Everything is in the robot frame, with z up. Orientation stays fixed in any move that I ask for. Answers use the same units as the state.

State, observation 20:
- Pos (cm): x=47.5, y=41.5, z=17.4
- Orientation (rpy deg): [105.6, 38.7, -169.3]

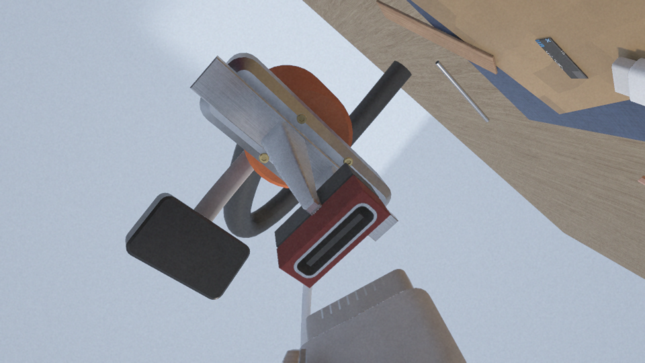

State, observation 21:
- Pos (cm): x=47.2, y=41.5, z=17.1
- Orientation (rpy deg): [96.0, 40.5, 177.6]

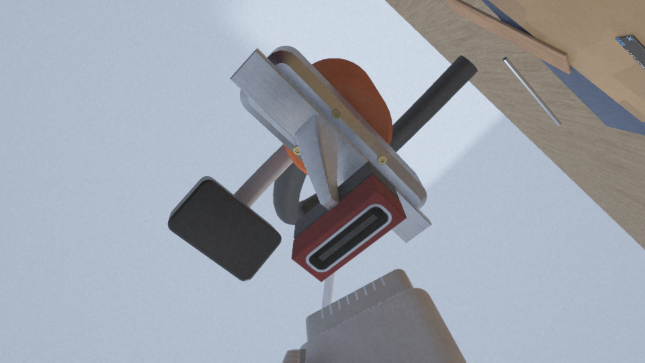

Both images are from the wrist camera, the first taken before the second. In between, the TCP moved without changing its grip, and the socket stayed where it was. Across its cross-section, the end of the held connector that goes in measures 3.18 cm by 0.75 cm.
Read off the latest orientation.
[96.0, 40.5, 177.6]
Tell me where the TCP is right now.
x=47.2, y=41.5, z=17.1
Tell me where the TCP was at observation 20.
x=47.5, y=41.5, z=17.4
